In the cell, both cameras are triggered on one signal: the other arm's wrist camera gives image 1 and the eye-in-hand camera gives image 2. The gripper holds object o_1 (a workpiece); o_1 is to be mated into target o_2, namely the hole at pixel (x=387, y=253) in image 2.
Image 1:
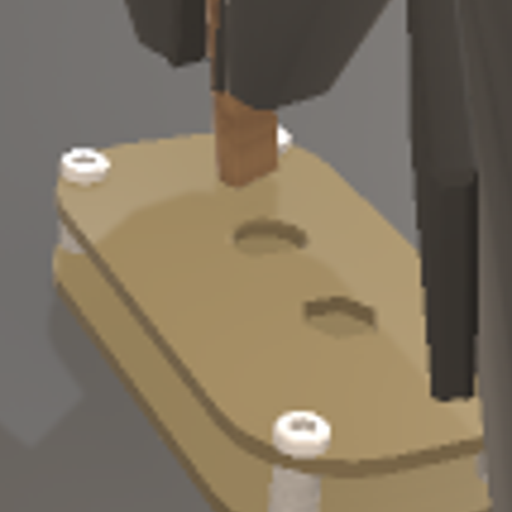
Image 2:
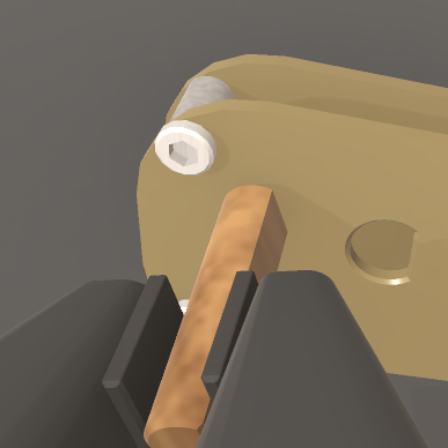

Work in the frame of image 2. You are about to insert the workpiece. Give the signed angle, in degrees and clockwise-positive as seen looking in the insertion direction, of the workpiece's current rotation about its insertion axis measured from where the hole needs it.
-16°

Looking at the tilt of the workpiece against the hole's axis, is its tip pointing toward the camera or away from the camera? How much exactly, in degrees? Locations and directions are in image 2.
8° toward

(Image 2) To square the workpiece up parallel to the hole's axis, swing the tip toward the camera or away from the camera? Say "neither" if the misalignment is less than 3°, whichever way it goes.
Away
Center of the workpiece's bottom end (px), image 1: (248, 175)
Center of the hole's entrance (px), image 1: (268, 238)
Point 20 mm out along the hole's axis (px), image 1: (283, 84)
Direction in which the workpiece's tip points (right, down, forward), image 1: [0.03, 0.89, 0.46]
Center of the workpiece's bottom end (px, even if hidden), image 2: (261, 208)
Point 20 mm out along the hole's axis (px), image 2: (368, 381)
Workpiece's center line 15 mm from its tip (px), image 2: (228, 315)
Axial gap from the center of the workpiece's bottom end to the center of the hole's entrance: 0.6 mm
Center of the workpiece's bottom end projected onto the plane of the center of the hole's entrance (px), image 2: (262, 205)
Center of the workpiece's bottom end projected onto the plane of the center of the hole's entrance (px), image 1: (247, 179)
